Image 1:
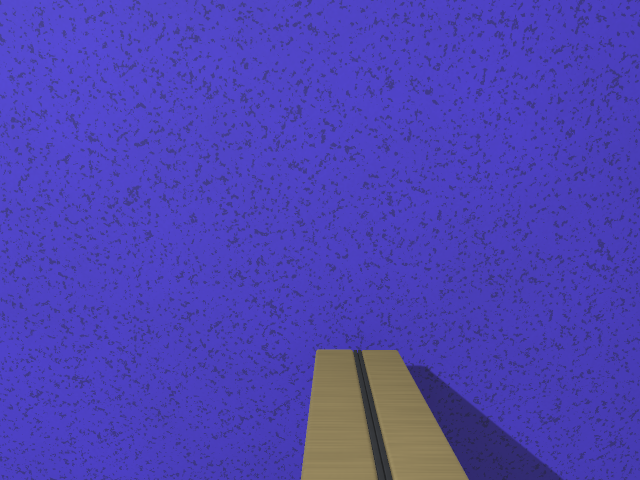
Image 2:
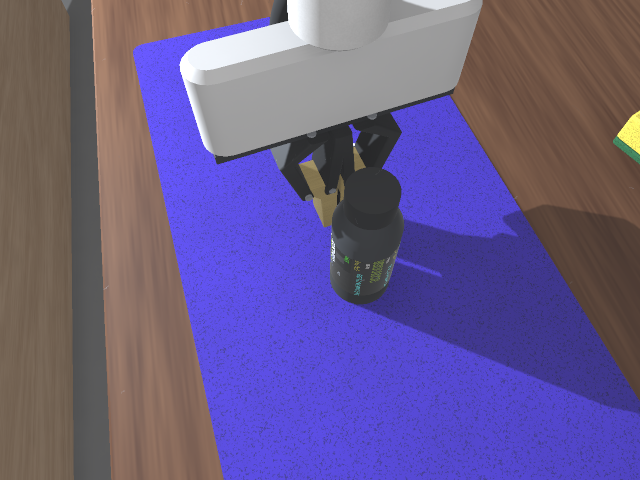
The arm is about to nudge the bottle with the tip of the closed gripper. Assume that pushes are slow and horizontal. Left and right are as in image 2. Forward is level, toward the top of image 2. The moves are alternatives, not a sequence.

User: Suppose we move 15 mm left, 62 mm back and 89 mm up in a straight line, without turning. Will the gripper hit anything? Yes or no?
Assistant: Yes

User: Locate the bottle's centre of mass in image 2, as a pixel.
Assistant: (364, 244)

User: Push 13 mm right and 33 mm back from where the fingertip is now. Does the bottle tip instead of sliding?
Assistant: No
